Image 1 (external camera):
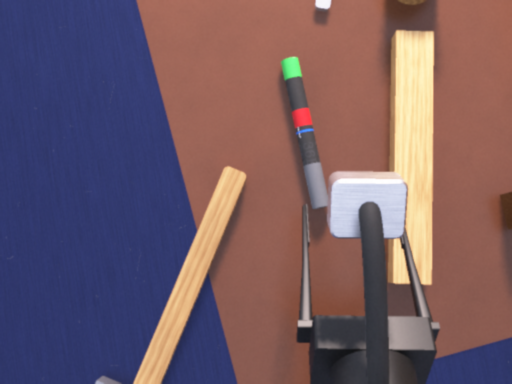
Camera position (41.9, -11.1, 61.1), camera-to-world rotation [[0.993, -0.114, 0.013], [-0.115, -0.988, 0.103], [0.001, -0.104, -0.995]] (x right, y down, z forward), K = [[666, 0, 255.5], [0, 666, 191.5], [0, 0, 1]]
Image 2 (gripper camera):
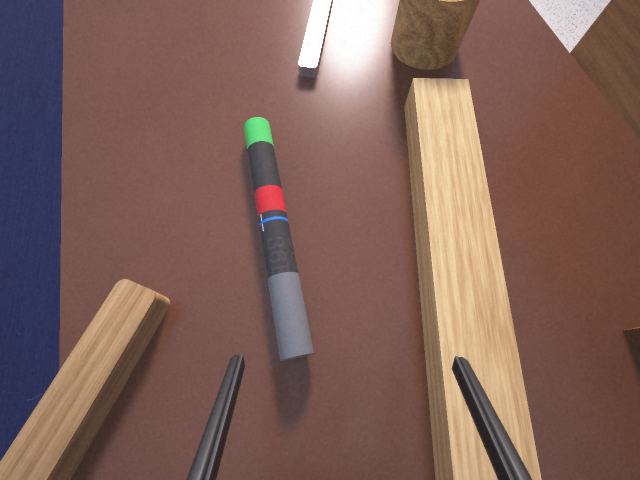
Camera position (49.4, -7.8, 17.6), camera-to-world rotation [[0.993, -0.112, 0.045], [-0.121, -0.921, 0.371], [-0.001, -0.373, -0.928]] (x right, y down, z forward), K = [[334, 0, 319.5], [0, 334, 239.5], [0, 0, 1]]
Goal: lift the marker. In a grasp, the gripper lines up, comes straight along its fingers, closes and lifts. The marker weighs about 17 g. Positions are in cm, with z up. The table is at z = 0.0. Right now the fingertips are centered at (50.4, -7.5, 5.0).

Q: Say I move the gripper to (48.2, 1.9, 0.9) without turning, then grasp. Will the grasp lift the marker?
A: Yes.

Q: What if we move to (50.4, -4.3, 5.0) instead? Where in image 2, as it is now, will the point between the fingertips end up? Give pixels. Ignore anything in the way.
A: (335, 273)

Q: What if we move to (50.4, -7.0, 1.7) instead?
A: (341, 353)

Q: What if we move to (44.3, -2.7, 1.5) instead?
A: (206, 278)

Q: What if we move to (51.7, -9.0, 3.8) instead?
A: (386, 399)

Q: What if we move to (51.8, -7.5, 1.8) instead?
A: (373, 359)

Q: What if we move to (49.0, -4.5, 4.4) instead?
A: (300, 288)

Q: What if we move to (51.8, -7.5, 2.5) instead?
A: (376, 359)

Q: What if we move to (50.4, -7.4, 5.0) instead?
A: (348, 359)
